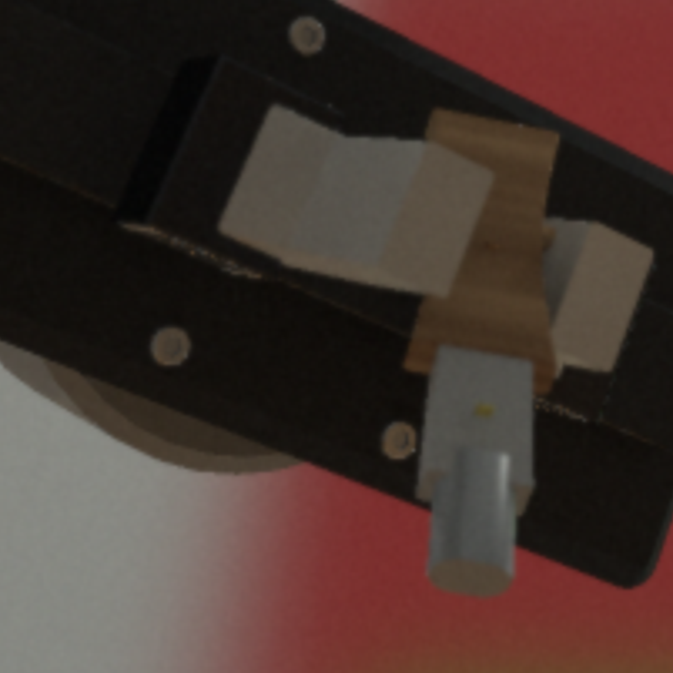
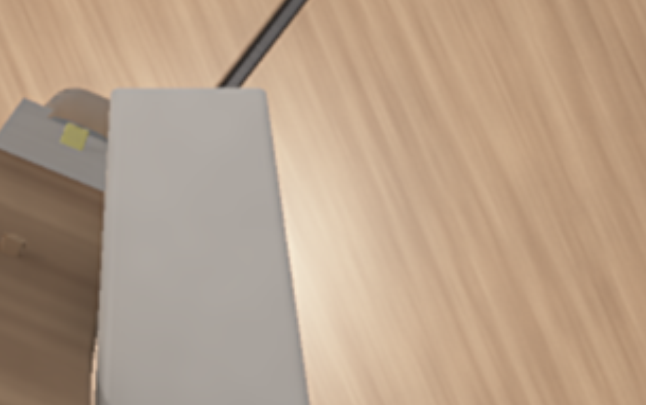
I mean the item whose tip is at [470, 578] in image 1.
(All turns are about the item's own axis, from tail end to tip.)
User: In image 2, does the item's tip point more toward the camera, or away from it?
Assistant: Away
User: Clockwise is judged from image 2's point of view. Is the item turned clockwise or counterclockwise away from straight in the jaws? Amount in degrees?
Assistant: Clockwise, 21 degrees
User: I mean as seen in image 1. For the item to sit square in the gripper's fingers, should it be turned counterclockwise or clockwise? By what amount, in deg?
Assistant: Clockwise, 21 degrees
